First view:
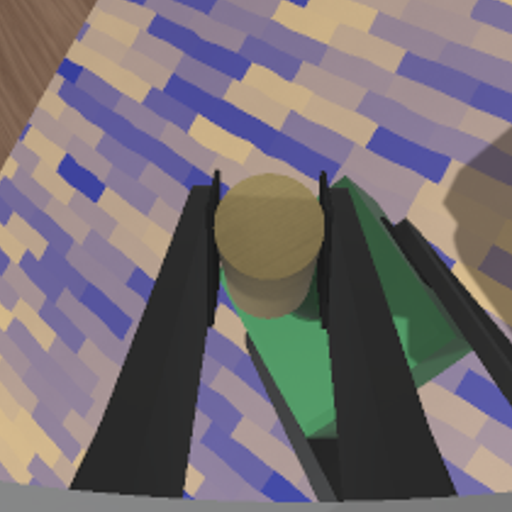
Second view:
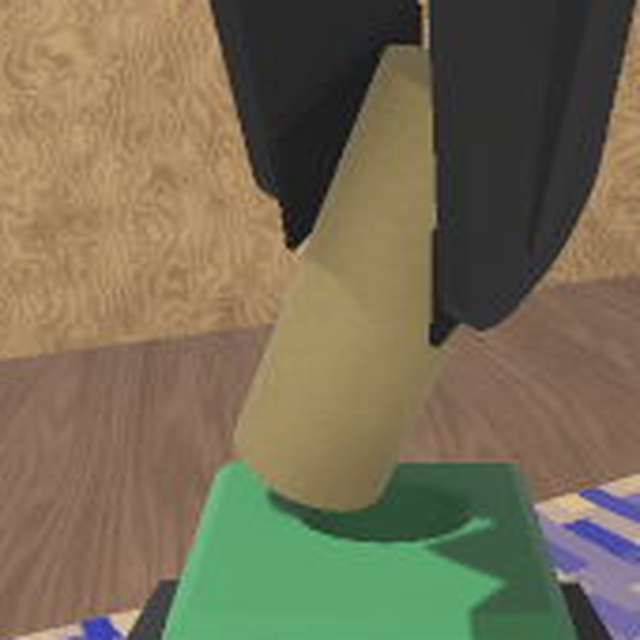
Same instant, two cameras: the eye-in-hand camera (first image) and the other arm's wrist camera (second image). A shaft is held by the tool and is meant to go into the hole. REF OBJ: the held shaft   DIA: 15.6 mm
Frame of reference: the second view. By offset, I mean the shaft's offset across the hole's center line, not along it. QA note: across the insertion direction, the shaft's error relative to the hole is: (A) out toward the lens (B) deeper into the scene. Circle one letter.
B
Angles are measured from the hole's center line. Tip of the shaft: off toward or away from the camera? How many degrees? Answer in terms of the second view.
Away, 15°
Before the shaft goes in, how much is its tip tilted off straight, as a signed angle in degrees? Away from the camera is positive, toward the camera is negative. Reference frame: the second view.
+15°
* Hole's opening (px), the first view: (316, 275)
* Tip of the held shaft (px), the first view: (268, 278)
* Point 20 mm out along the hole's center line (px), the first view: (271, 253)
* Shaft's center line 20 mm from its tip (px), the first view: (268, 255)
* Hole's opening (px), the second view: (385, 506)
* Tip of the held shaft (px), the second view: (309, 458)
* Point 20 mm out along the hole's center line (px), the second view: (386, 301)
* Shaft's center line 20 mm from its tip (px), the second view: (384, 285)
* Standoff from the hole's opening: 3.5 mm
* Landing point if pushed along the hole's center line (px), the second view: (310, 491)
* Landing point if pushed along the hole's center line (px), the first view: (276, 281)
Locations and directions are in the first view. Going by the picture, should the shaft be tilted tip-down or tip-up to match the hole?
tip-up
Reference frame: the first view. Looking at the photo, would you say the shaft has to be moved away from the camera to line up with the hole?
No
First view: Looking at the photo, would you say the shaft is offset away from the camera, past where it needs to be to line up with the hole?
Yes
